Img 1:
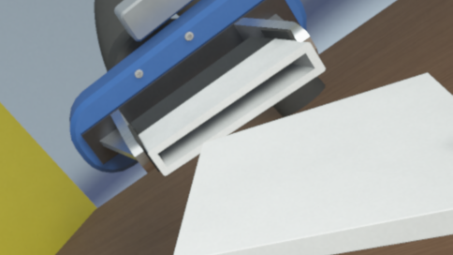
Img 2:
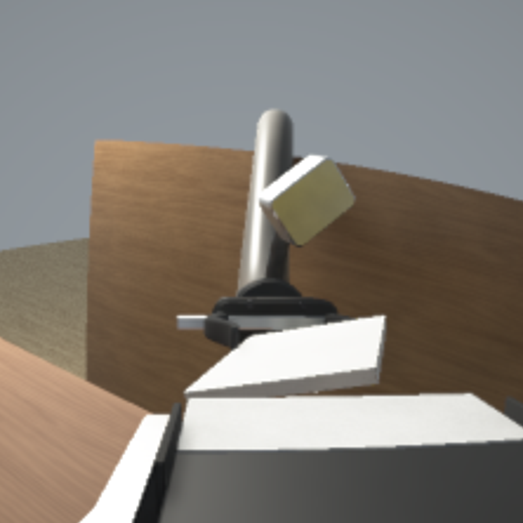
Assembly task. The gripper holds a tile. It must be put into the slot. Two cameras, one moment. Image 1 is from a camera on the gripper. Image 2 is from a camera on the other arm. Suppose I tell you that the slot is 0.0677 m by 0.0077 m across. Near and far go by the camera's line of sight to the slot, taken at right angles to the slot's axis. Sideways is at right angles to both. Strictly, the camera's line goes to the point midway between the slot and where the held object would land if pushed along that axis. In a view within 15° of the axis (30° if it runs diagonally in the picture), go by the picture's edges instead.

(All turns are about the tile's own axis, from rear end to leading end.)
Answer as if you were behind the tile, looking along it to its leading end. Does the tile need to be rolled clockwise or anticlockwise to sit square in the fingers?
Anticlockwise
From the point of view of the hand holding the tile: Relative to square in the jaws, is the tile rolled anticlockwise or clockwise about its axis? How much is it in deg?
Clockwise, 14°
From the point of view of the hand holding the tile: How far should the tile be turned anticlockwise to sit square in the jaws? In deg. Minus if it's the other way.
+14
